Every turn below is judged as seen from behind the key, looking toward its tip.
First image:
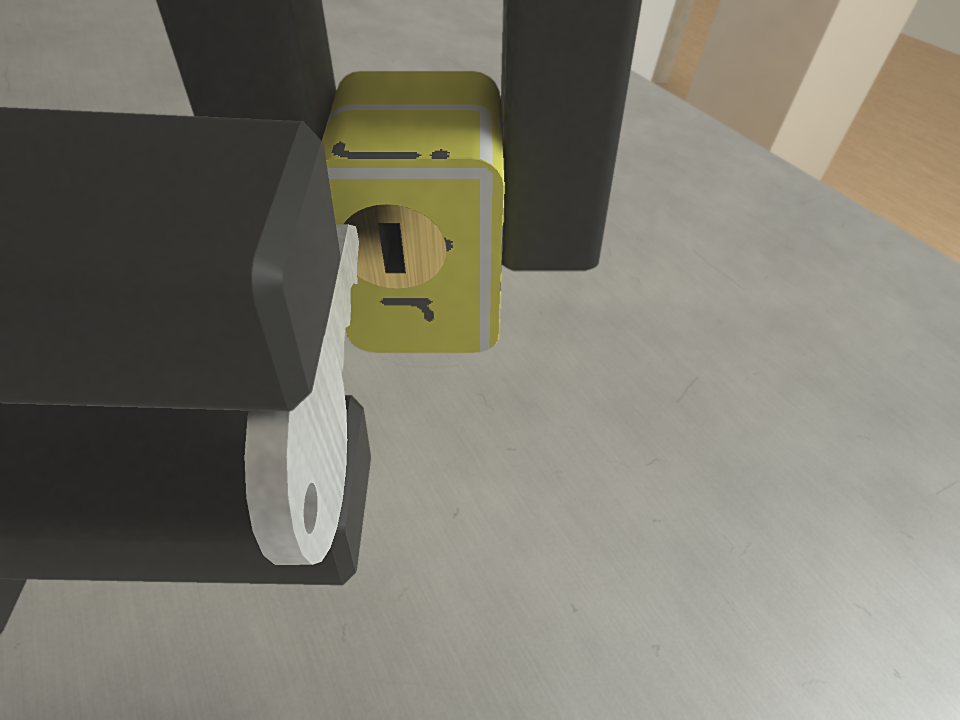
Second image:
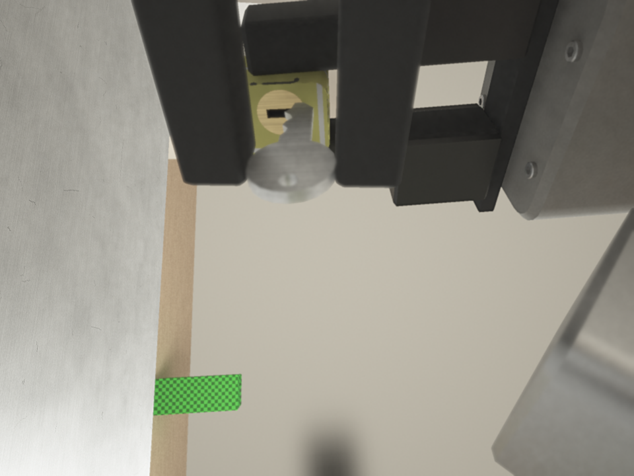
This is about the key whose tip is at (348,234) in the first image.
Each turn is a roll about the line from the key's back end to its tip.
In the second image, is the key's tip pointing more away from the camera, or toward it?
away
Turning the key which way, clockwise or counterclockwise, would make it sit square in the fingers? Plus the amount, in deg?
clockwise, 3.8°
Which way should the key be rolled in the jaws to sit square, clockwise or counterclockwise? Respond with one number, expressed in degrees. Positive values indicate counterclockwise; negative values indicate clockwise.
-3.8
